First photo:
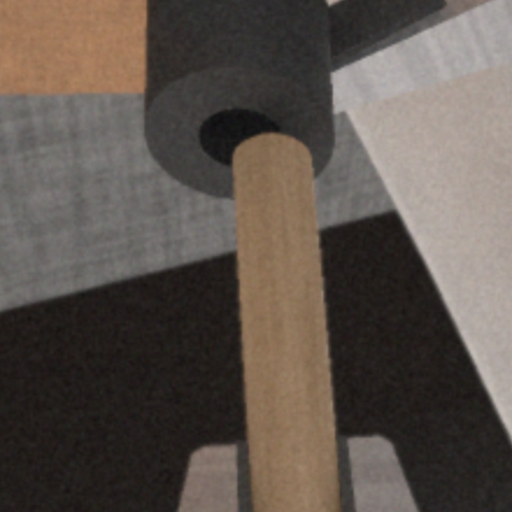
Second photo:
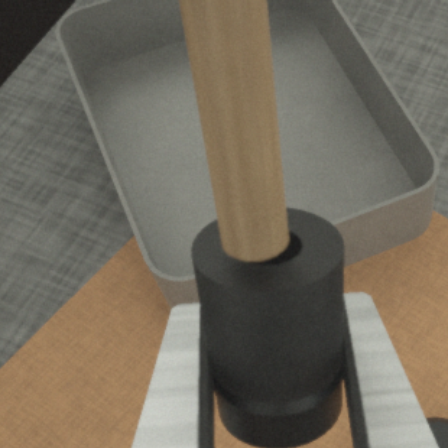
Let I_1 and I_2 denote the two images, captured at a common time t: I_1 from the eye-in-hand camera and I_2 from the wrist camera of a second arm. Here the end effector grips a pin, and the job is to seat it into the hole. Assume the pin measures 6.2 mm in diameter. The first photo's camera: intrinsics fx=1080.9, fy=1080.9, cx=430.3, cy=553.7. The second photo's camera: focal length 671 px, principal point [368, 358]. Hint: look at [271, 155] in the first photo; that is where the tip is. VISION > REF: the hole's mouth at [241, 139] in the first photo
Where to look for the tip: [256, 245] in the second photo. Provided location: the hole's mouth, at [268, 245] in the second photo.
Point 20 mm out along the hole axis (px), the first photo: [245, 361]
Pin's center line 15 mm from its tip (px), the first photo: [283, 322]
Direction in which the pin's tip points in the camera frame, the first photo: [-0.11, -0.94, 0.32]
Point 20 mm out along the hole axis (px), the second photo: [251, 26]
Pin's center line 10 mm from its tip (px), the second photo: [242, 145]
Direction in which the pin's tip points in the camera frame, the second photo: [0.00, 0.72, 0.70]
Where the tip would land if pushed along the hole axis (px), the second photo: [257, 258]
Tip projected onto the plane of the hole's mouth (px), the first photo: [271, 140]
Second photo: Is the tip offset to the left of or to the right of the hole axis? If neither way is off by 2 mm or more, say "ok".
ok
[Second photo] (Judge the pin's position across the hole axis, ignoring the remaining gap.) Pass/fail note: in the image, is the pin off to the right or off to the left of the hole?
Off to the left
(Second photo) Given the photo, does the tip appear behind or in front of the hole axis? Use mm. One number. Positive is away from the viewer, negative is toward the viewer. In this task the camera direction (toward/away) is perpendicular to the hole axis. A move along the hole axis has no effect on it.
-2
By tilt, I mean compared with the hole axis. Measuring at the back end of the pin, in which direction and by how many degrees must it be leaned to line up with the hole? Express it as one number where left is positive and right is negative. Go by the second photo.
-2°
